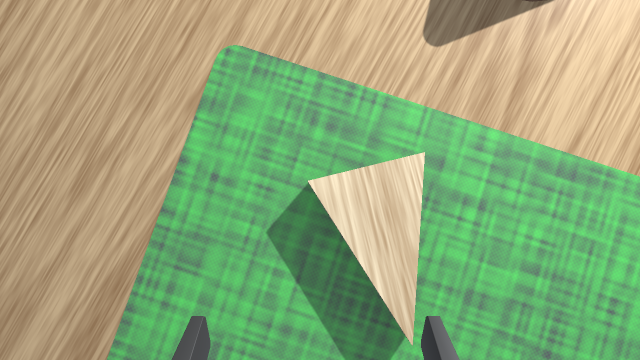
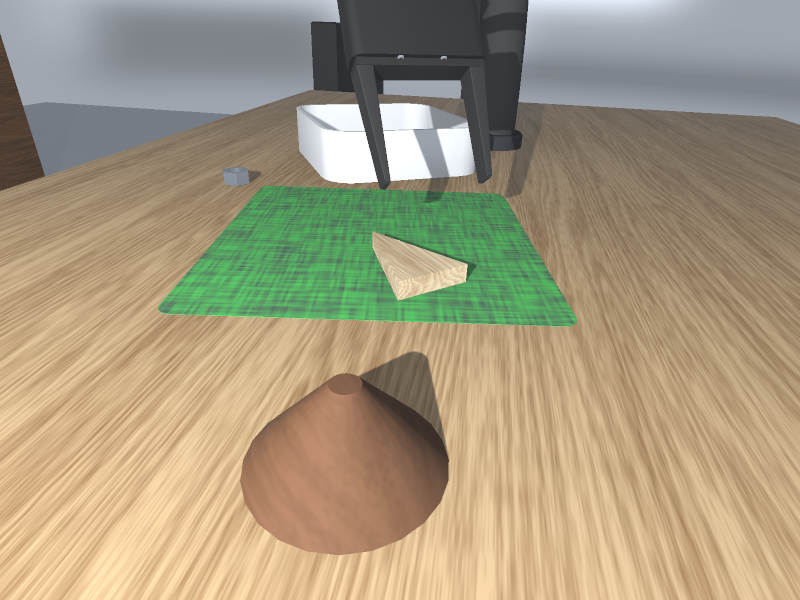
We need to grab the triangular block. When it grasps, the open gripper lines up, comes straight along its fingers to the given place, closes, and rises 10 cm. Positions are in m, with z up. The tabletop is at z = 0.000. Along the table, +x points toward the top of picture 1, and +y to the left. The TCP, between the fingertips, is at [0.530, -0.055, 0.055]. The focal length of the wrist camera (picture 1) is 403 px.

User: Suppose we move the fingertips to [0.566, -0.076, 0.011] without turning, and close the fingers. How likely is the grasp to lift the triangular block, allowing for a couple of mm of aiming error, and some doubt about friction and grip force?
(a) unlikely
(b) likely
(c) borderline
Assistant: c
